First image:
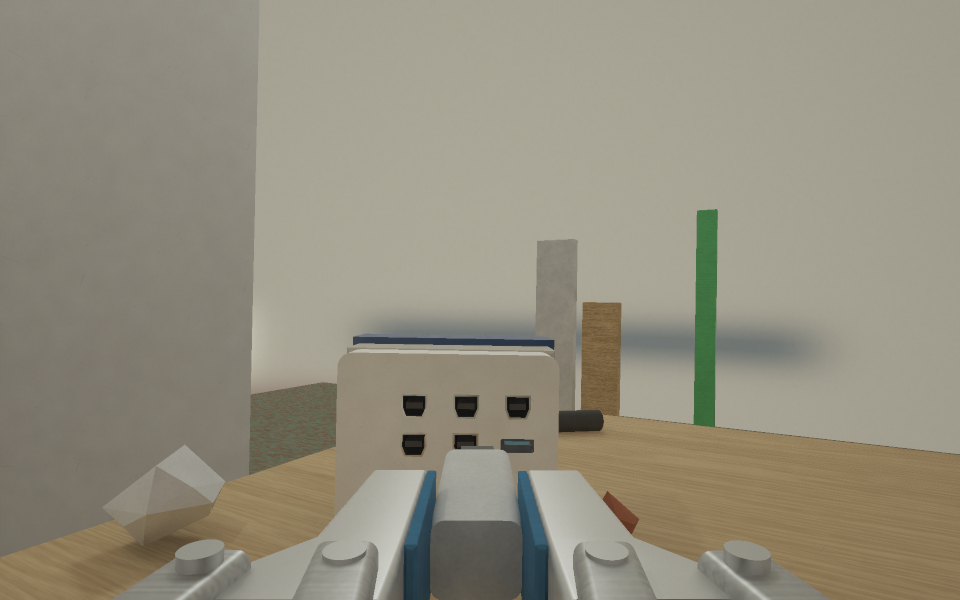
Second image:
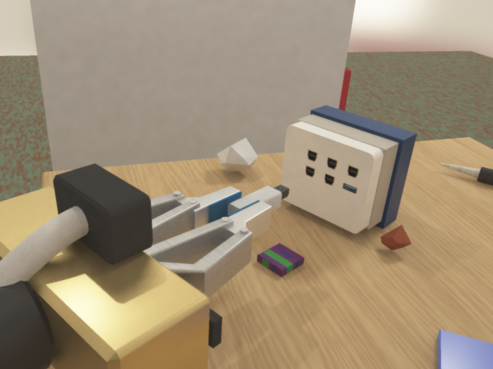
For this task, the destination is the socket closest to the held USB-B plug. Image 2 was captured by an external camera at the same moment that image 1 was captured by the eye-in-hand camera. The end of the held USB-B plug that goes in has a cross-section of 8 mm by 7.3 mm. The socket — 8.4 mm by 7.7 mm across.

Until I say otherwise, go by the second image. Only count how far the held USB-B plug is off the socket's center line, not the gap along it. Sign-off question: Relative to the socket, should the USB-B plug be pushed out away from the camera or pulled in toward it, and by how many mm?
Out away from the camera, 3.2 mm

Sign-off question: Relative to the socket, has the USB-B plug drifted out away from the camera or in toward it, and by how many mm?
In toward the camera, 3.2 mm

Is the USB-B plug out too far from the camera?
No

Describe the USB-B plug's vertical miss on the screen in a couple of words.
Too far down

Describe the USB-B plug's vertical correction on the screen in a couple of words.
Move it up

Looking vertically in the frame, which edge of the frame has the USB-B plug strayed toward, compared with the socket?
The bottom edge
